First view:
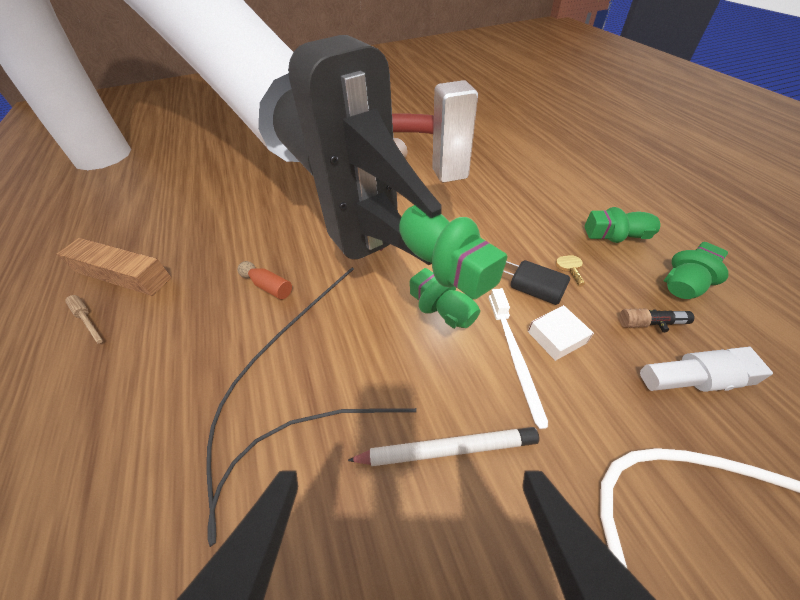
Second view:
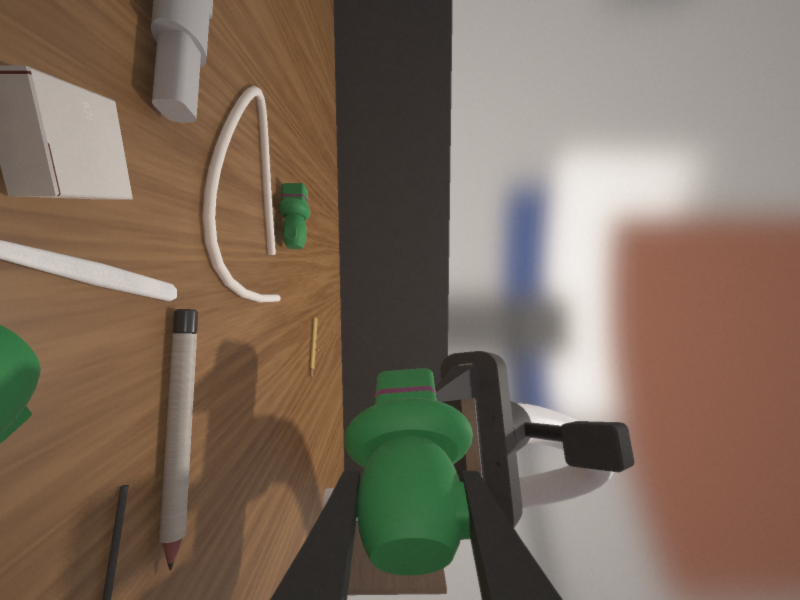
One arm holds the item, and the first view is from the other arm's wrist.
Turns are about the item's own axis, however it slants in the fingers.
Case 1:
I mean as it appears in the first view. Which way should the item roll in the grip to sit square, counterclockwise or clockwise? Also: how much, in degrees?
counterclockwise, 5.5°
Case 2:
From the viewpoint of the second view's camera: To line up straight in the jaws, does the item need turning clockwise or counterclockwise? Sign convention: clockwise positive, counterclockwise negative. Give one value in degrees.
5.5
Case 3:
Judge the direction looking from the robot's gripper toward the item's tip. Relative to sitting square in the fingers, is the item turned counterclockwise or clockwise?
counterclockwise
